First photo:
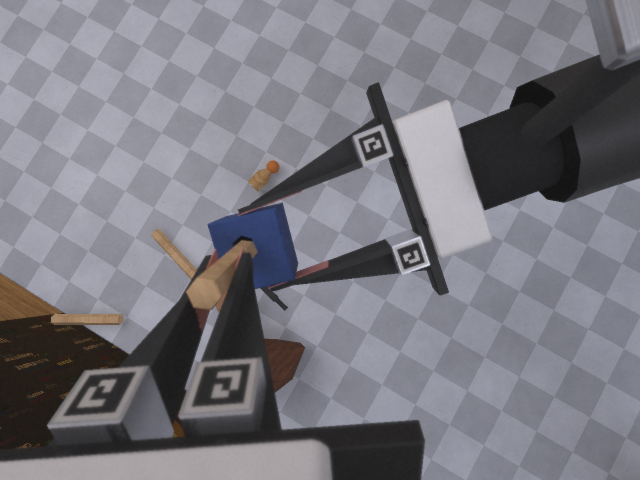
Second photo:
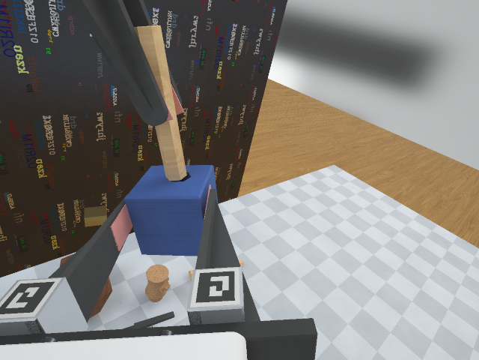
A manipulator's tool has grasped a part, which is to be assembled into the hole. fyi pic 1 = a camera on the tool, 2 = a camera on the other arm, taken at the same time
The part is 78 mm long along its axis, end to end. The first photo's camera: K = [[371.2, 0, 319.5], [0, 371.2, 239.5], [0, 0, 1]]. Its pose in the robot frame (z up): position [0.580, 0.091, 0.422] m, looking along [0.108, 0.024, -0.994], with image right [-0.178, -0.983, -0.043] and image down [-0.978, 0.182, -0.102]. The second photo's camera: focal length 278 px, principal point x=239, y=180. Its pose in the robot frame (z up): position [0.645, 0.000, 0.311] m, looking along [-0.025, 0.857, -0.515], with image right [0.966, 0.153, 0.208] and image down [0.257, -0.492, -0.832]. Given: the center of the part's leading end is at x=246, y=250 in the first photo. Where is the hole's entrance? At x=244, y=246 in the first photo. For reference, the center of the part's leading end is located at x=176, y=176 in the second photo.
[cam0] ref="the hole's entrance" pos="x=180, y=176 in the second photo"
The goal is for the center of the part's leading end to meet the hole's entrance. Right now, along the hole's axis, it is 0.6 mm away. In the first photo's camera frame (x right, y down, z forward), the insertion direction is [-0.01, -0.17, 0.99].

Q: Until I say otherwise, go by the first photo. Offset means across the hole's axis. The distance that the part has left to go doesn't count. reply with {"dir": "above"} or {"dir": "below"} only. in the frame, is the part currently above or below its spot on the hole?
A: {"dir": "below"}
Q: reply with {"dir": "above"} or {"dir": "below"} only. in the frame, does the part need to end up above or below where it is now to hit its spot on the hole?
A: {"dir": "above"}
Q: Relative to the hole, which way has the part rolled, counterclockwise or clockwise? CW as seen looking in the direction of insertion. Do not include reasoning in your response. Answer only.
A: counterclockwise
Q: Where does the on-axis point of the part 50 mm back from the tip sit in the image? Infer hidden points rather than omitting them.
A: x=224, y=273
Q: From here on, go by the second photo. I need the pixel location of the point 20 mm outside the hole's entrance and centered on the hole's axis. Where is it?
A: x=174, y=145
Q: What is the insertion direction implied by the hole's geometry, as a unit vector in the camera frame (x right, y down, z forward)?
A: [0.06, 0.87, 0.49]
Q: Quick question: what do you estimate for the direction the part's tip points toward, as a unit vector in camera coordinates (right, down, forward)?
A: [0.06, 0.87, 0.49]
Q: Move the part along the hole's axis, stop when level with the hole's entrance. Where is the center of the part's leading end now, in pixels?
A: x=176, y=177
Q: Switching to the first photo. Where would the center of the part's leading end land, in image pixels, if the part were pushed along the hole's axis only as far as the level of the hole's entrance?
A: x=246, y=250
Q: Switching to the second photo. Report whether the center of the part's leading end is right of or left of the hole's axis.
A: left
